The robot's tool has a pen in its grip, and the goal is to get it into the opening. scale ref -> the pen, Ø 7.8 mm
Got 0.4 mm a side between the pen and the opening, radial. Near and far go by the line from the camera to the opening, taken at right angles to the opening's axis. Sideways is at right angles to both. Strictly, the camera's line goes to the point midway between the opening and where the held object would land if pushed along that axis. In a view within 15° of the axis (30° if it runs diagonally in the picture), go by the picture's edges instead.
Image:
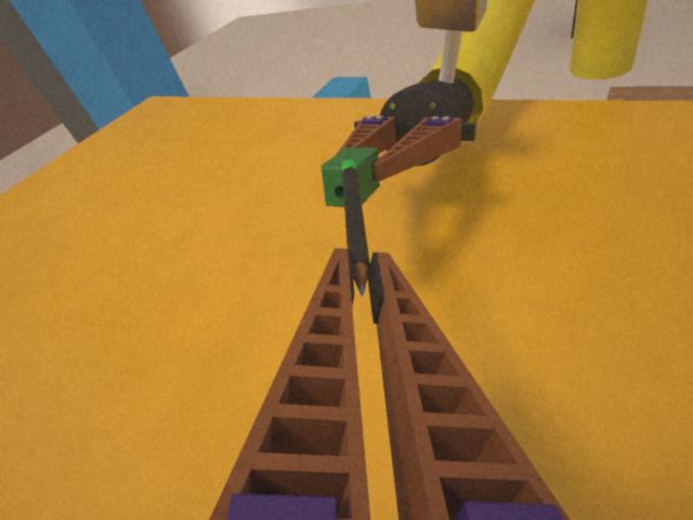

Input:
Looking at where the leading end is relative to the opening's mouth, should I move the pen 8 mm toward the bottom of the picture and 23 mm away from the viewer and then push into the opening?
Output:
Not yet. Tilt the pen's rear end 19.3° toward the top of the picture and 16.7° away from the viewer, pivoting on its leading end. Then make that move, and slide it straight in.
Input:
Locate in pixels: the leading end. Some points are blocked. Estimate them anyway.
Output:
(348, 165)
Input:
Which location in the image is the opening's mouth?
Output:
(340, 192)
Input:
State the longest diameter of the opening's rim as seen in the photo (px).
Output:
15 px
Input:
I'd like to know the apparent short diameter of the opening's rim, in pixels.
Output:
12 px
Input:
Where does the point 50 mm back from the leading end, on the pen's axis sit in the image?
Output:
(353, 209)
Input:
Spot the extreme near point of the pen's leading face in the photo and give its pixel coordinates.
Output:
(352, 161)
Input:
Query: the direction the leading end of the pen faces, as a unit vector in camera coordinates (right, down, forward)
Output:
[-0.03, -0.57, 0.82]
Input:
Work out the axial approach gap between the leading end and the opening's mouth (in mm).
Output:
13 mm
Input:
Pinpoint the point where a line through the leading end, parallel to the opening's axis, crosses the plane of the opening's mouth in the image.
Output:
(357, 158)
